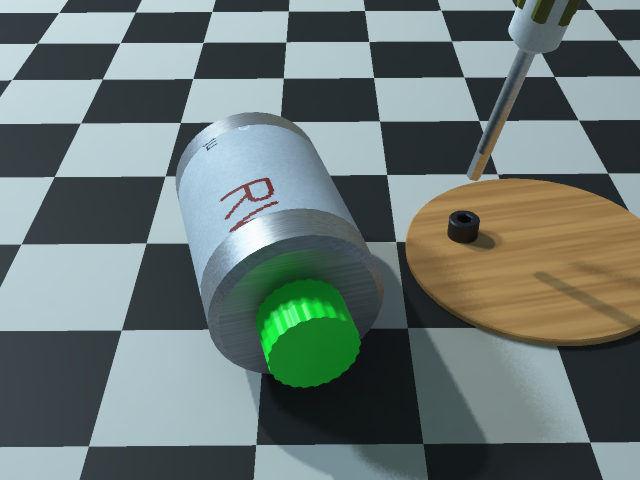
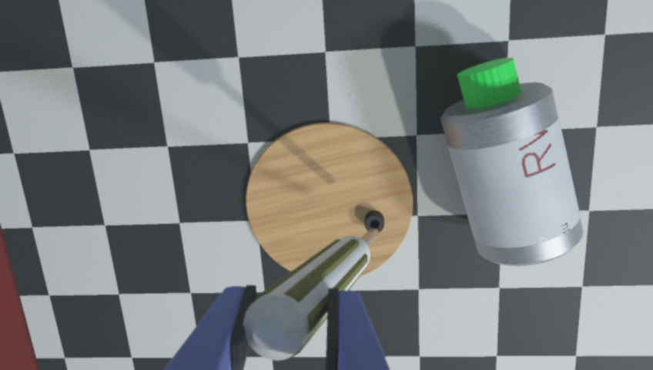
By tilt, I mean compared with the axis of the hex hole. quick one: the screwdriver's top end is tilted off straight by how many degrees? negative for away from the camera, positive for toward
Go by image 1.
+12°

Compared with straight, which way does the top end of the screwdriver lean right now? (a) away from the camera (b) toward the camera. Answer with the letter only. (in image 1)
b

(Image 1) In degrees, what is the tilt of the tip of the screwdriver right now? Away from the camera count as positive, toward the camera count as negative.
+12°

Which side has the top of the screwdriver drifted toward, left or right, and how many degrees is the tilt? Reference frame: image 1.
Right, 11°

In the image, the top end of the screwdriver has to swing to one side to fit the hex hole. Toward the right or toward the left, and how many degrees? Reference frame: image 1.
Toward the left, 11°

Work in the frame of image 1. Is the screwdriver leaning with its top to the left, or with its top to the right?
Top to the right

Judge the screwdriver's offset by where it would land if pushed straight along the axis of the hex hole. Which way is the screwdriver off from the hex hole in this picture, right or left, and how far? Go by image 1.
Right, 1 mm

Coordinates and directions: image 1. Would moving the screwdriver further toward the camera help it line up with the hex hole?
No

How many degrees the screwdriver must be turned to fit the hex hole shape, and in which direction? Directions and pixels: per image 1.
18° counterclockwise

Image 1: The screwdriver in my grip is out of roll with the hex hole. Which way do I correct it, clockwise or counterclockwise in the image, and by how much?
Counterclockwise, by 18°.

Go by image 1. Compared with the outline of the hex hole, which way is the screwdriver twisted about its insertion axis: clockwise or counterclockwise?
It's twisted clockwise.
